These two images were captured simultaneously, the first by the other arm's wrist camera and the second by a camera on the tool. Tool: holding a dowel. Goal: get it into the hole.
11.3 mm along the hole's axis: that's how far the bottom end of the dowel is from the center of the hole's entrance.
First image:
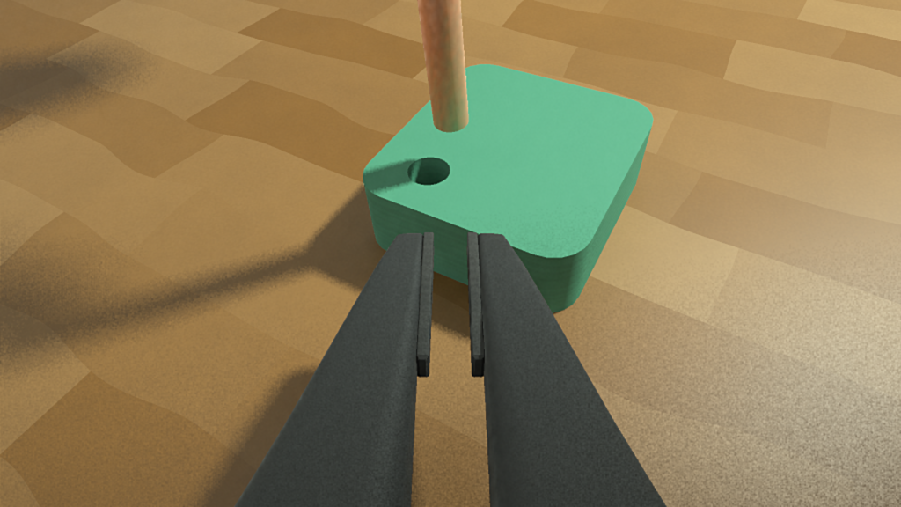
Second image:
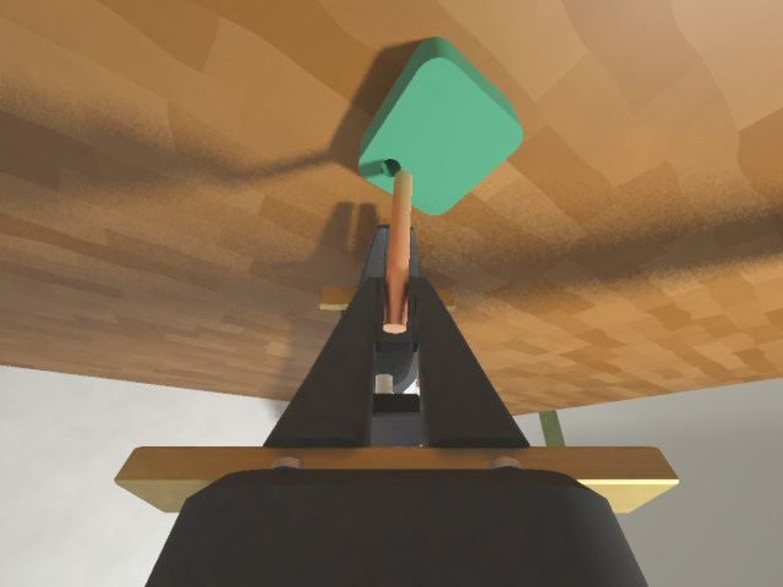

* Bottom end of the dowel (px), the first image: [451, 120]
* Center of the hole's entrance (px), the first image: [428, 170]
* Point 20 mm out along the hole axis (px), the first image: [422, 98]
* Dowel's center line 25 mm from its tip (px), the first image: [440, 16]
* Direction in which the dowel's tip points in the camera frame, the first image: [0.08, 0.62, 0.78]
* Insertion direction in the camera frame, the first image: [0.04, 0.66, 0.75]
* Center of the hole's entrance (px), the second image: [390, 168]
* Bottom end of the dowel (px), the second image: [403, 177]
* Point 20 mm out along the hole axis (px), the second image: [389, 195]
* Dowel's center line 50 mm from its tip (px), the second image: [397, 267]
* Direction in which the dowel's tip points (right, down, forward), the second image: [0.05, -0.87, 0.50]
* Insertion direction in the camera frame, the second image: [0.01, -0.85, 0.53]
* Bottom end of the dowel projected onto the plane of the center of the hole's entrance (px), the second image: [403, 162]
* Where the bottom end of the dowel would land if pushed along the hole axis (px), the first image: [453, 159]
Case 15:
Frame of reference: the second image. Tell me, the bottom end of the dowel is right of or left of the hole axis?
Right
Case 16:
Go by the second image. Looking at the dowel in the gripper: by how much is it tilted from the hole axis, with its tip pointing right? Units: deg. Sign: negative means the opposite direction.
+2
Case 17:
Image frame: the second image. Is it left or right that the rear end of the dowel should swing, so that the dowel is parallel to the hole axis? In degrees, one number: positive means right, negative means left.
+2
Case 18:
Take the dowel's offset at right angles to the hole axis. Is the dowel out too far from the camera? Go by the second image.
No
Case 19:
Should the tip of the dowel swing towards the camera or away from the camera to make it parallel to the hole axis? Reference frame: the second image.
Away
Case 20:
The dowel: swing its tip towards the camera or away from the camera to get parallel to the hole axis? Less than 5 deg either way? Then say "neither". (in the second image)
neither
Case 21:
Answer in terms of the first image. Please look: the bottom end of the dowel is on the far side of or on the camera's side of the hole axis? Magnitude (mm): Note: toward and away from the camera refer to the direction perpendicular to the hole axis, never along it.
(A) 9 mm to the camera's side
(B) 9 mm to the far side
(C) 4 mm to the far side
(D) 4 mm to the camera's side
C
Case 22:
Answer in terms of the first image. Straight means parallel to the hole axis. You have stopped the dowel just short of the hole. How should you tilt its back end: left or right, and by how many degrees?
Right, 2°
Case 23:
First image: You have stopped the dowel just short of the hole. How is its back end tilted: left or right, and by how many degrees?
Left, 2°
